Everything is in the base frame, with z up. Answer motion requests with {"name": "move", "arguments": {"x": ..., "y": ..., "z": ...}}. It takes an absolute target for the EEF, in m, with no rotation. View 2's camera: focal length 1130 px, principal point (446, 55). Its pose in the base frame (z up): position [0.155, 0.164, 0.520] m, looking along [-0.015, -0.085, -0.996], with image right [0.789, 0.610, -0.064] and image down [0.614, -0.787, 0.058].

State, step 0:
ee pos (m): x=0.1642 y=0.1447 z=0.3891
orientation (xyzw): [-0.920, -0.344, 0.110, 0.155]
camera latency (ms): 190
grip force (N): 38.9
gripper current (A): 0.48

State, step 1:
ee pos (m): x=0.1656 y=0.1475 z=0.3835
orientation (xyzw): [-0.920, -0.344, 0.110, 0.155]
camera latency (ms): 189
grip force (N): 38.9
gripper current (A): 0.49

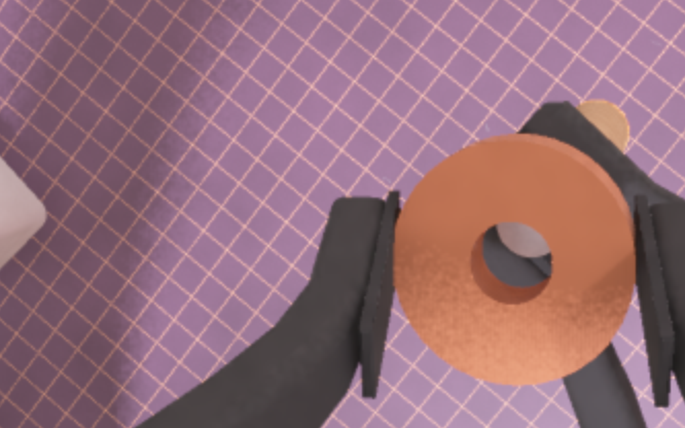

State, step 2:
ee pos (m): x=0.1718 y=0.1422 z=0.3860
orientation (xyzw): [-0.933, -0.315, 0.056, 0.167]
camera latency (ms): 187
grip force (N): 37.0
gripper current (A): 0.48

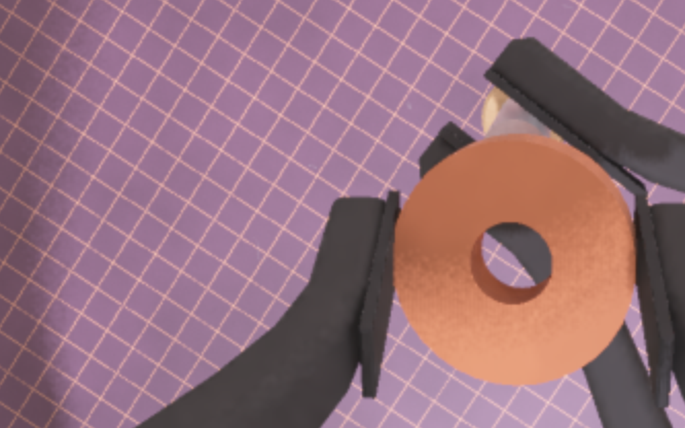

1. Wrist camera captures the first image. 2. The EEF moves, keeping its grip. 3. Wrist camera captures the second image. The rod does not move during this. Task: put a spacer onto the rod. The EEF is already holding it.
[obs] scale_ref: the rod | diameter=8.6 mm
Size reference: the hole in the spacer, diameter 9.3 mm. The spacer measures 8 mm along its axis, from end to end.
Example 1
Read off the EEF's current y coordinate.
0.1422 m
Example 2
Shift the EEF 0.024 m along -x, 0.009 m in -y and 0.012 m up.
{"name": "move", "arguments": {"x": 0.1478, "y": 0.1332, "z": 0.3980}}
